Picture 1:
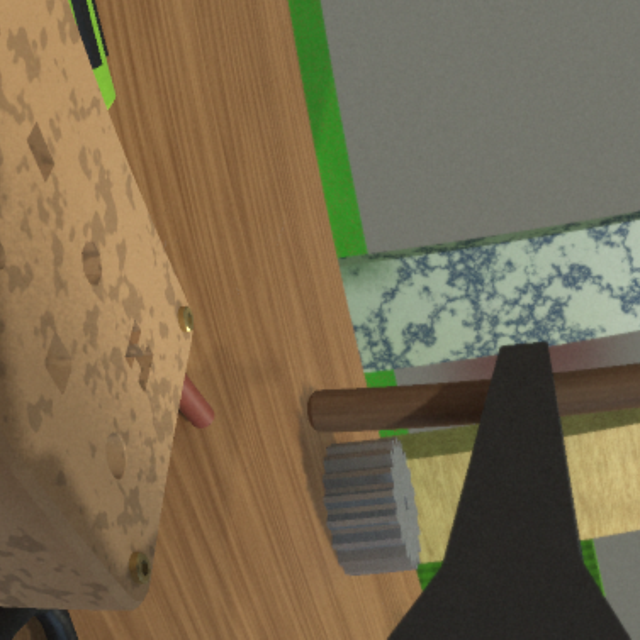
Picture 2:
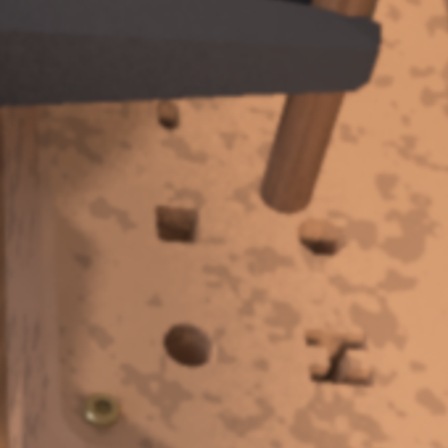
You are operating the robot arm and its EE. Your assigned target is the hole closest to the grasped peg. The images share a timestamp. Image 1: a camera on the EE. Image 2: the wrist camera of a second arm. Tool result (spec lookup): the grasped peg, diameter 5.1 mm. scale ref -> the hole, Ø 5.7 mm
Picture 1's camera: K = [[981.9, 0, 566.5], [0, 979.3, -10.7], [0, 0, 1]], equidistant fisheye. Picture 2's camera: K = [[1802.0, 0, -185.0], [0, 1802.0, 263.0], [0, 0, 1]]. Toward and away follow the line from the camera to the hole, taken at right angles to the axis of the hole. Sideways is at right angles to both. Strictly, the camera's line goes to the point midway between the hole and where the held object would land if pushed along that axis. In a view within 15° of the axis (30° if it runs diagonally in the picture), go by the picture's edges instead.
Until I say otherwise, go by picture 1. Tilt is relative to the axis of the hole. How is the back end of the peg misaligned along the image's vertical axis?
Tilted down

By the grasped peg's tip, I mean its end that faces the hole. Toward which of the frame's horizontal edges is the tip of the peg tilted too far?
Toward the top edge

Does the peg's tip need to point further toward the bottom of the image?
Yes

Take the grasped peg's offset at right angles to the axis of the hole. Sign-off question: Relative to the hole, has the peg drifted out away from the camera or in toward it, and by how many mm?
Out away from the camera, 1.1 mm

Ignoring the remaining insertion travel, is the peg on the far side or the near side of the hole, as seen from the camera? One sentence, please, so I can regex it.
It is on the far side.

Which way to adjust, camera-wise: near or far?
Near.

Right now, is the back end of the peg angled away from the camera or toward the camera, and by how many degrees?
Toward the camera, 3.9 degrees

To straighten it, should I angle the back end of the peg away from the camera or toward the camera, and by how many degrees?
Away from the camera, 3.9 degrees

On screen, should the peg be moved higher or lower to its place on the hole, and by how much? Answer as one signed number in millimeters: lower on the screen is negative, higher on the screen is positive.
-3.6 mm

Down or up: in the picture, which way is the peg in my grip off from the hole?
up

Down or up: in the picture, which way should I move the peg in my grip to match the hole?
down
